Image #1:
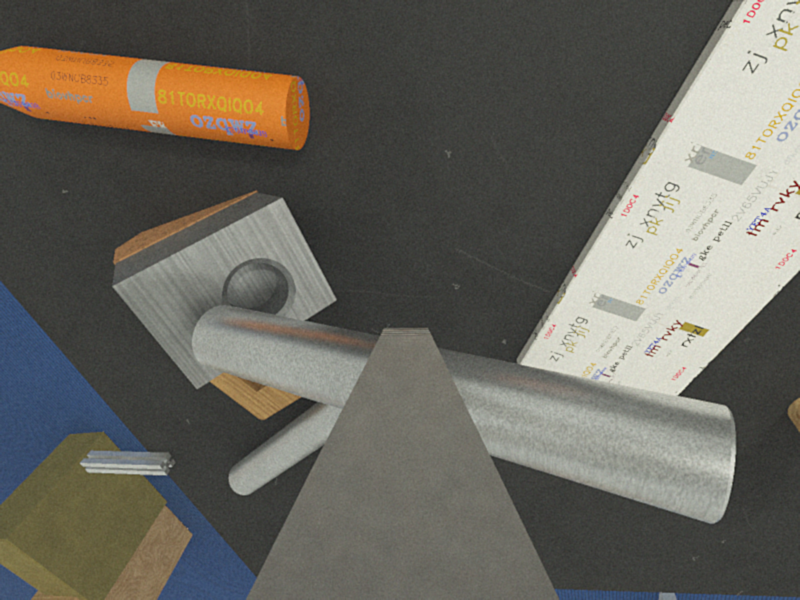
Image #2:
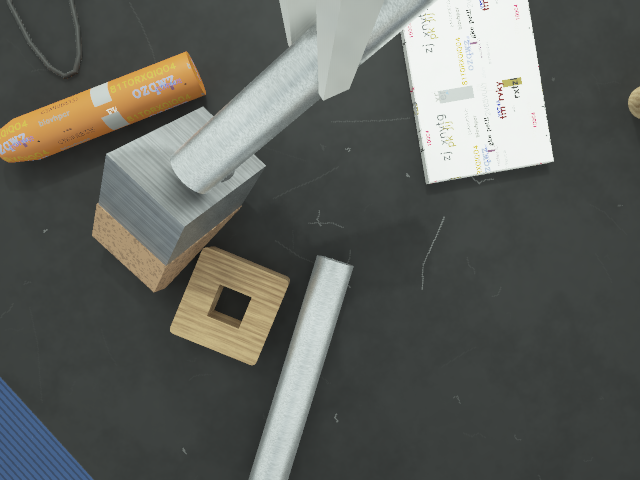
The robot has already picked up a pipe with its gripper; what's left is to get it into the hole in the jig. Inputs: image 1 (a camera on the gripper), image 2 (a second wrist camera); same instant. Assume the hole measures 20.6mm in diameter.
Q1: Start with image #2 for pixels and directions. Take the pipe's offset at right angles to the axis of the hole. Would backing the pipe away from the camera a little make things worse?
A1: No
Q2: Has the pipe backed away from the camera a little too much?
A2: No
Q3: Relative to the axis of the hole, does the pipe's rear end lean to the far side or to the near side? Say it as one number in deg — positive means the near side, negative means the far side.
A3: -21
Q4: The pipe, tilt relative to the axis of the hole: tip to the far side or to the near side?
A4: near side
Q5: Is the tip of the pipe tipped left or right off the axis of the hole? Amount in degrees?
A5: left, 22°
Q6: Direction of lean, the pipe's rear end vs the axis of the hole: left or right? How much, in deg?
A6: right, 22°
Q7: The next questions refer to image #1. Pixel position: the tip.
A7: [221, 336]
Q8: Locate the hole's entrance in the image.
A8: [260, 293]
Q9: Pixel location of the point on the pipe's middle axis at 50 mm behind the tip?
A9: [348, 369]
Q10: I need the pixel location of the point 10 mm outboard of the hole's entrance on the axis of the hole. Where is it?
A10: [268, 300]
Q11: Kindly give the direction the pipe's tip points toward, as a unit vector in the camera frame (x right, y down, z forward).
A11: [-0.87, -0.14, 0.47]
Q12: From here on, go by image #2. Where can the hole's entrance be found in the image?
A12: [209, 160]
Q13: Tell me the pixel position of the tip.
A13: [190, 173]
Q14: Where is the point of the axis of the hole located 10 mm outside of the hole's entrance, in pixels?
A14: [215, 146]
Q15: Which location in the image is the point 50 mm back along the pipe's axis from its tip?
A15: [281, 93]
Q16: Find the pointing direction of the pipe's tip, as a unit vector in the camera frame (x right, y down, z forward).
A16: [-0.78, 0.54, 0.33]
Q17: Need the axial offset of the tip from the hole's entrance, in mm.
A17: 7.2 mm
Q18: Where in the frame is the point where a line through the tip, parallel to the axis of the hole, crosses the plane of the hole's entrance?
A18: [186, 183]
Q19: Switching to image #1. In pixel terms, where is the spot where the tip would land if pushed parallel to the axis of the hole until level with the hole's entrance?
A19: [217, 329]
